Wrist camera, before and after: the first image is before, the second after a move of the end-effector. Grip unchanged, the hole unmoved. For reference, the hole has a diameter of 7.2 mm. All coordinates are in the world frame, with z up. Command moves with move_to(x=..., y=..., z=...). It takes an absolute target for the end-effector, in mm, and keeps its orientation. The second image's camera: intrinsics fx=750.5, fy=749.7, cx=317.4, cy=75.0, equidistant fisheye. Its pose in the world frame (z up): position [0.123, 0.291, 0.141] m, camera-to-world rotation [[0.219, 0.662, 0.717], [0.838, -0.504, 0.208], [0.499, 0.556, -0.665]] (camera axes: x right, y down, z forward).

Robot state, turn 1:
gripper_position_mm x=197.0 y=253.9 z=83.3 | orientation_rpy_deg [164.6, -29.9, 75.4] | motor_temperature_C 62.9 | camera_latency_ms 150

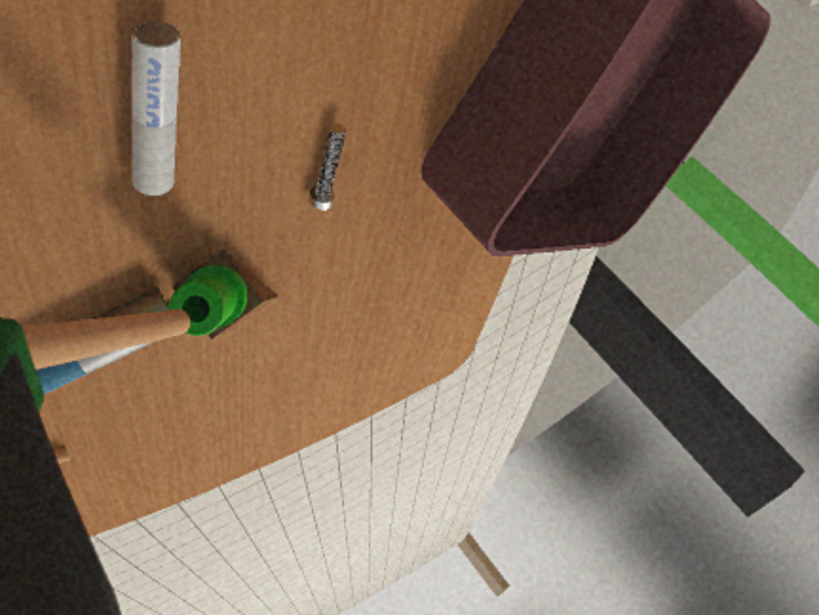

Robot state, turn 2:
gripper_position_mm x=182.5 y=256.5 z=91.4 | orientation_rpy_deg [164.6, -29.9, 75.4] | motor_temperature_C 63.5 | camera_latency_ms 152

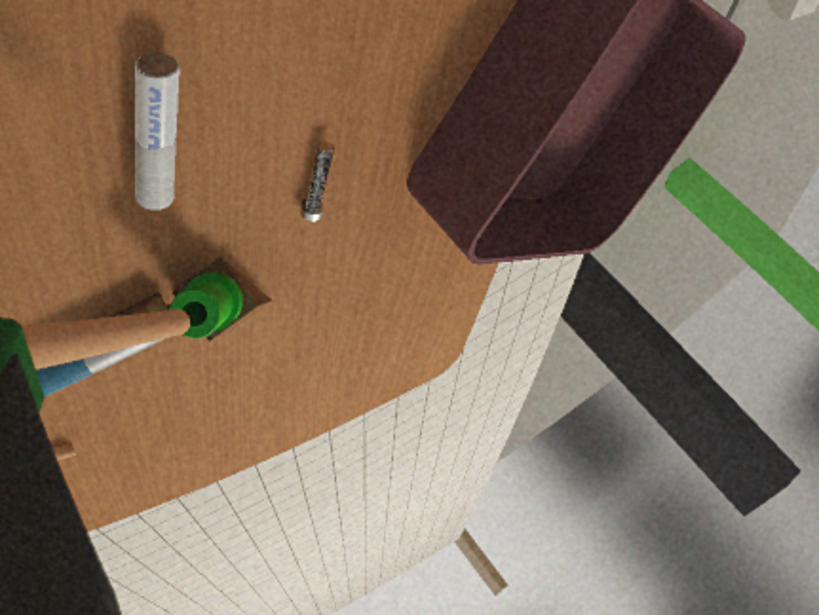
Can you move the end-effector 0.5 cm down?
move_to(x=182.5, y=256.5, z=86.4)
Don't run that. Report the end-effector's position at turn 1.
x=197.0 y=253.9 z=83.3
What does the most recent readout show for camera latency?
152 ms
